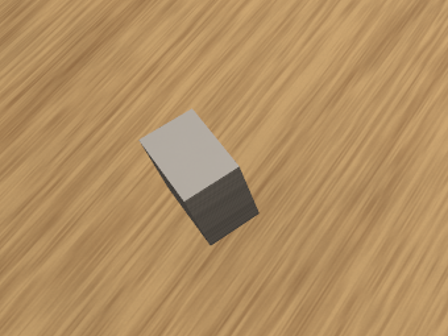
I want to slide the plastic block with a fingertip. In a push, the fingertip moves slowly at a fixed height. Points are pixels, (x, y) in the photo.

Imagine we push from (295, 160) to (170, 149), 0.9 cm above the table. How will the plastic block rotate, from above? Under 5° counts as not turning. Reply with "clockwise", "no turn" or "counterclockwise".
counterclockwise
